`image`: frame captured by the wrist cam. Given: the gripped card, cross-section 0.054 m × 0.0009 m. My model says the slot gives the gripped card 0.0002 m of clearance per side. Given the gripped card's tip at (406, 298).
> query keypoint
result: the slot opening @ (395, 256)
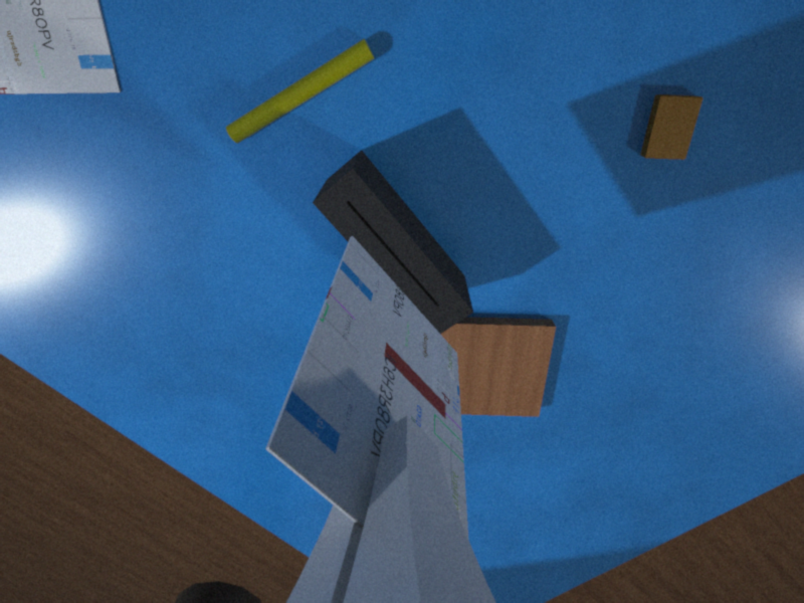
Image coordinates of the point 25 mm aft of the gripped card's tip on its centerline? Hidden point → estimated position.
(402, 341)
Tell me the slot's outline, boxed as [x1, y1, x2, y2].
[347, 202, 438, 305]
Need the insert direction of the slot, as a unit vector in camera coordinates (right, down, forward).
[0.02, -0.45, 0.89]
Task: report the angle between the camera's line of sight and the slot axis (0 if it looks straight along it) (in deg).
22
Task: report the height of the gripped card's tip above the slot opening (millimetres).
31.8
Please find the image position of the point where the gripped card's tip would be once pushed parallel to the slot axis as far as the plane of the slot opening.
(407, 260)
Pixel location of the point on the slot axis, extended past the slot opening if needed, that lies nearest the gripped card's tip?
(392, 293)
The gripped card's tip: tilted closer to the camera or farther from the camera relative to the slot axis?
closer
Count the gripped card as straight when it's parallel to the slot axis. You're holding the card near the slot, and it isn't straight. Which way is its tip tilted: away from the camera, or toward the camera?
toward
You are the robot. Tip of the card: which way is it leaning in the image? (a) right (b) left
a
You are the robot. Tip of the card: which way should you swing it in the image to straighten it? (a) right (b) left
b
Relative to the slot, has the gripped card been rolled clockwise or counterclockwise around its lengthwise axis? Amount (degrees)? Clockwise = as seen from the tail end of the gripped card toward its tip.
0°
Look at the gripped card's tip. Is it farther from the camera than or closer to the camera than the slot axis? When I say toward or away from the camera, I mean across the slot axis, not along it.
farther
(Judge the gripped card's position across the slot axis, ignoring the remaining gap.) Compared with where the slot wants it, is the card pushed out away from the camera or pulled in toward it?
Pushed out
